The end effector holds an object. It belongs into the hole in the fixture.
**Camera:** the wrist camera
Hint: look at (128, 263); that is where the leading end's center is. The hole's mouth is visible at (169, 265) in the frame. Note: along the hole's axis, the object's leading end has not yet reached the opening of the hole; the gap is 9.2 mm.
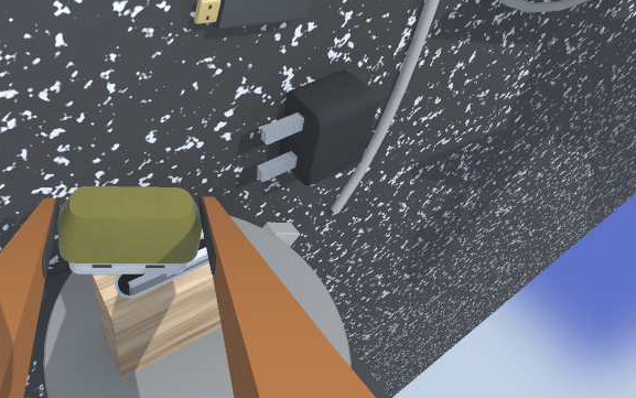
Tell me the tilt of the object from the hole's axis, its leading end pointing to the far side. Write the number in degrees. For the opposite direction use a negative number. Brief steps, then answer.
Leading end at (128, 263)
20 mm back along its center line: (131, 215)
If it were straight, that would be at (124, 218)
The difference has a component of 3.3 px to the far side
At about 3.27 px/mm, that's 3.3 / 3.27 = 1.0 mm
Its tail end leans asin(1.0 / 20) = 3° that way, so its leading end points to the near side
Answer: -3
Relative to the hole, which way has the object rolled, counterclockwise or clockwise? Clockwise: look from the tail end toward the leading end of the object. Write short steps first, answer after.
Across its leading end, its midline runs from (69, 263) to (185, 263)
Matched to the hole, that would run from (72, 284) to (179, 244)
So it's rolled about 24° clockwise
Answer: clockwise
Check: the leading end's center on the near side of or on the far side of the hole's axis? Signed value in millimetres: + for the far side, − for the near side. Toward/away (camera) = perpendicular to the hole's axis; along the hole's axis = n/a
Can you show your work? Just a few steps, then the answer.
Leading end at (128, 263), hole at (169, 265)
Gap along the axis ≈ 9.2 mm
Pushed straight in, it lands at (129, 281)
Its miss has a component of 13.2 px to the near side
Scale that way ≈ 3.13 px/mm
Offset = 13.2 / 3.13 = 4.2 mm
Answer: -4.2
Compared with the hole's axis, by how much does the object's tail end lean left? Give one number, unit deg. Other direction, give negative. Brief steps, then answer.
Leading end at (128, 263)
20 mm back along its center line: (131, 215)
If it were straight, that would be at (124, 218)
The difference has a component of 6.7 px right
At about 3.96 px/mm, that's 6.7 / 3.96 = 1.7 mm
Its tail end leans asin(1.7 / 20) = 5° that way, so its leading end points left
Answer: -5
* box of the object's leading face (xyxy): [68, 252, 186, 274]
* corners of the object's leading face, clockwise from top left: (71, 252), (184, 252), (186, 274), (68, 274)
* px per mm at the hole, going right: 3.4
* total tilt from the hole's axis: 6°
